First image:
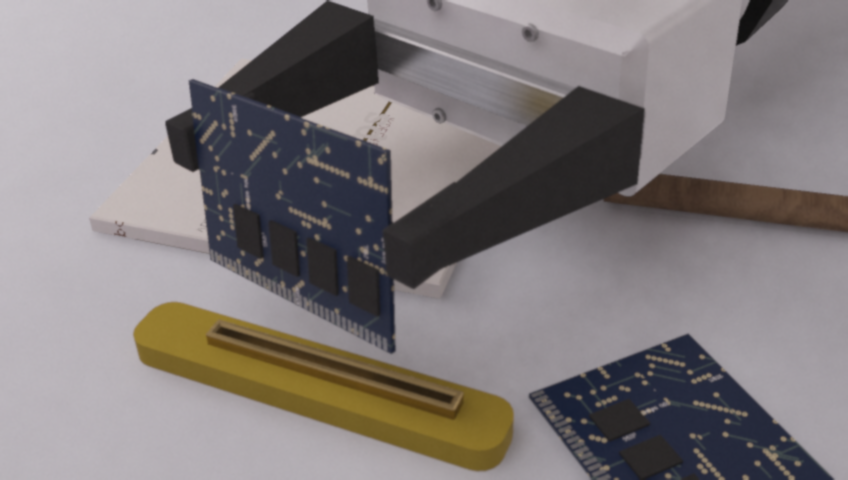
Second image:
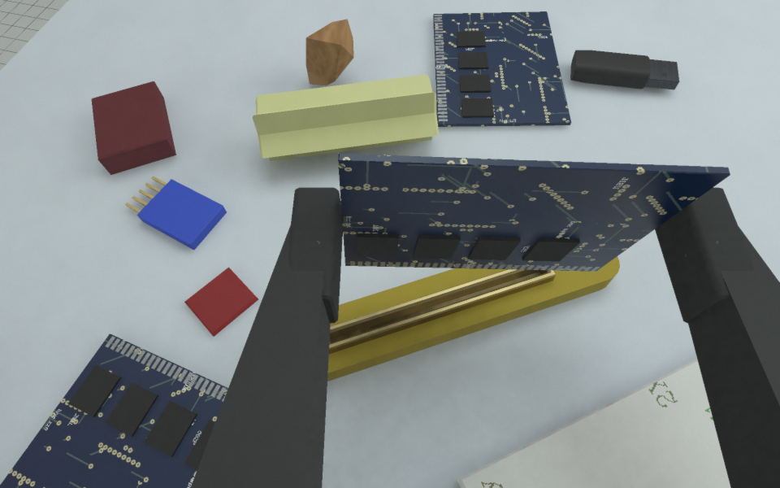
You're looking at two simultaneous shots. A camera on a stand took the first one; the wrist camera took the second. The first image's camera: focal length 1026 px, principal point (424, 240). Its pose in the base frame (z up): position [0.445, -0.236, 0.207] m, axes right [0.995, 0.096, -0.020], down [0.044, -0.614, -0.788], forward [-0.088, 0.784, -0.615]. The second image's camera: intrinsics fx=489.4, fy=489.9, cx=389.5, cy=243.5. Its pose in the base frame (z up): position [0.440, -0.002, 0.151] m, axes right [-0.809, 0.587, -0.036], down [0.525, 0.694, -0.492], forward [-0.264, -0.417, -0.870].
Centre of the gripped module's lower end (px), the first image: (296, 303)
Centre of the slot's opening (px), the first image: (330, 361)
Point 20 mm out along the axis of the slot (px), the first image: (324, 305)
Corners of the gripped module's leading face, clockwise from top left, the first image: (213, 262), (218, 260), (391, 350), (387, 353)
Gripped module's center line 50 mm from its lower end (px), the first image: (282, 123)
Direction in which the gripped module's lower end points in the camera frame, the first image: [0.01, 0.88, 0.48]
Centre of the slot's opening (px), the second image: (440, 301)
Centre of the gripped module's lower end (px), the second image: (472, 266)
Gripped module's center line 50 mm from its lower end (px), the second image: (532, 172)
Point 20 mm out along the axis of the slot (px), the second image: (444, 272)
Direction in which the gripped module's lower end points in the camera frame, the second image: [-0.06, 0.38, 0.92]
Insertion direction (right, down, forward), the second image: [0.04, 0.49, 0.87]
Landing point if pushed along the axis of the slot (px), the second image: (465, 293)
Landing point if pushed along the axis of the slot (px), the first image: (302, 353)

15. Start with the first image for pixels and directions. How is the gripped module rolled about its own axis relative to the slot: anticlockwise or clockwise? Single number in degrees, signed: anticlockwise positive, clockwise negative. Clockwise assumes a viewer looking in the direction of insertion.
-18.2

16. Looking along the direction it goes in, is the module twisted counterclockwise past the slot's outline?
No.

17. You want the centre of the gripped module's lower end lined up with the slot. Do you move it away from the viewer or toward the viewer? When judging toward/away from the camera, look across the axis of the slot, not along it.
Toward

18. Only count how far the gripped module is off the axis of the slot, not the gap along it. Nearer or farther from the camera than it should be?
farther

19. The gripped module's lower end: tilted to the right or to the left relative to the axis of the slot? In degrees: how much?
Left, 2.2°

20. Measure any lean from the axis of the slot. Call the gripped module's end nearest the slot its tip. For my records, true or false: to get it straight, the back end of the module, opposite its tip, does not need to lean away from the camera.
True

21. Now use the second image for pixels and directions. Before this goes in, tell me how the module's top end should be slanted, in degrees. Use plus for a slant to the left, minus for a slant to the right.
+7.1°

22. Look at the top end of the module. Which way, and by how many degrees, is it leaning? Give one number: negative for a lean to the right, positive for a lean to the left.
-7.1°
